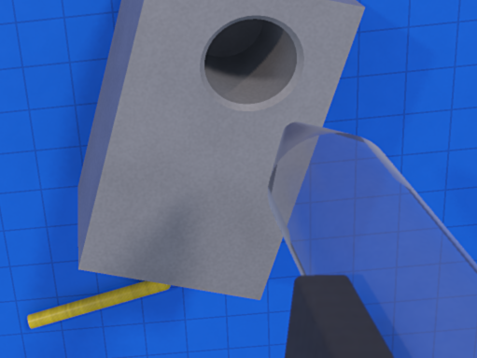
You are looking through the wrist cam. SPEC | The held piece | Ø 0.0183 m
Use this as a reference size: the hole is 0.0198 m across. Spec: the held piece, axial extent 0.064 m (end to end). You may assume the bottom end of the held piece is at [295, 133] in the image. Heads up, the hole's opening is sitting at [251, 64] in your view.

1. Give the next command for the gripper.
It's lined up and straight, so slide it straight in.
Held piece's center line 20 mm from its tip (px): [338, 201]
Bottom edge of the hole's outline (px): [247, 106]
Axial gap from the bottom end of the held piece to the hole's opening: 30.4 mm
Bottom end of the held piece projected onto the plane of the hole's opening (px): [252, 64]
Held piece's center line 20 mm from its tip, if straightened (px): [338, 201]
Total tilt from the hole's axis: 0.0°
